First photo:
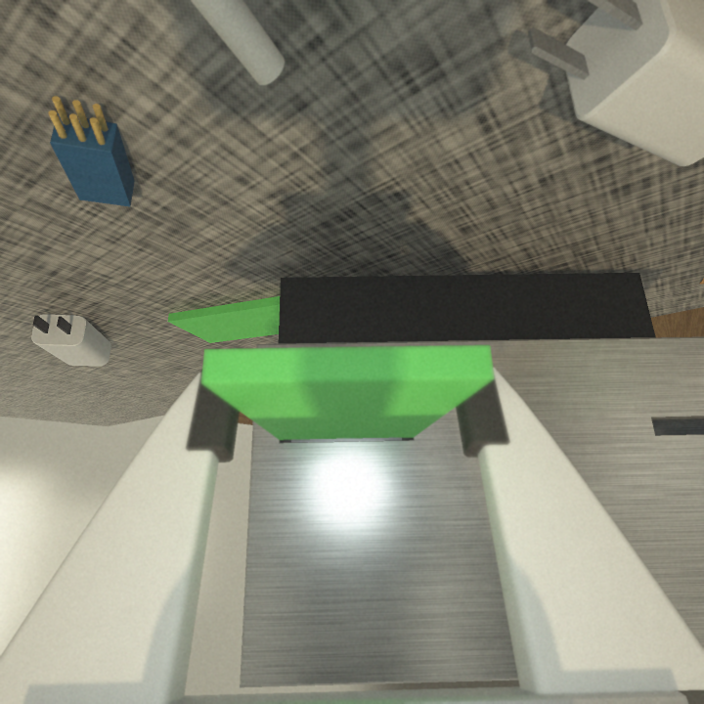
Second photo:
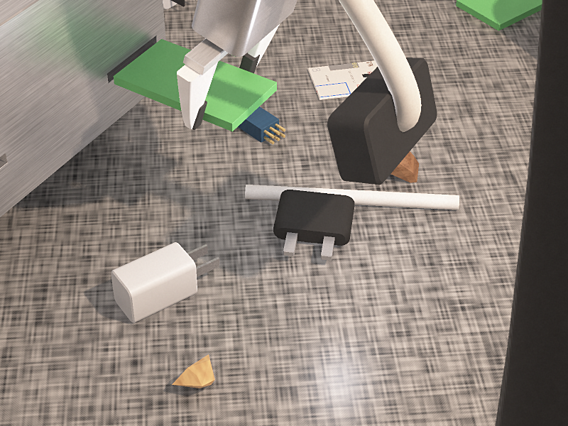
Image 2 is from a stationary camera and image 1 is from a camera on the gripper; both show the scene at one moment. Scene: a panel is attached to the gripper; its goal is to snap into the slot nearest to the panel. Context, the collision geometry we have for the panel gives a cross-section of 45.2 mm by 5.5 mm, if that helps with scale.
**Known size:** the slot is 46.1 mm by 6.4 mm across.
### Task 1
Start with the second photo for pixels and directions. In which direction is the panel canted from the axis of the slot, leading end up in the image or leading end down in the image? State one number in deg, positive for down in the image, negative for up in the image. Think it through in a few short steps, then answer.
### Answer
Leading end at (138, 60)
50 mm back along its center line: (208, 88)
If it were straight, that would be at (209, 88)
The difference has a component of 0.4 px down in the image
At about 1.79 px/mm, that's 0.4 / 1.79 = 0.2 mm
Its rear end leans asin(0.2 / 50) = 0° that way
Answer: 0
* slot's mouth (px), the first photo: (346, 431)
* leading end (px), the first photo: (346, 430)
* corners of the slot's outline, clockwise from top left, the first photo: (279, 423), (412, 421), (413, 440), (279, 442)
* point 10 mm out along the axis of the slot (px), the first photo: (346, 428)
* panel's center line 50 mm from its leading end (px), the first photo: (347, 401)
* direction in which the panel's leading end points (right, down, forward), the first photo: [-0.02, 0.30, 0.95]
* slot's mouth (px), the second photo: (132, 58)
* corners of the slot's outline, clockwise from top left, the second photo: (107, 73), (156, 35), (156, 44), (108, 83)
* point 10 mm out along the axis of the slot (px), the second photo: (146, 64)
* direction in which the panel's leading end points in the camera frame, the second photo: [-0.85, -0.36, 0.38]
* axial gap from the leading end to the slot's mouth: 3.8 mm
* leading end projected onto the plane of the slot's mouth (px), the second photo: (132, 58)
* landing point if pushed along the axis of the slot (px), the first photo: (346, 431)
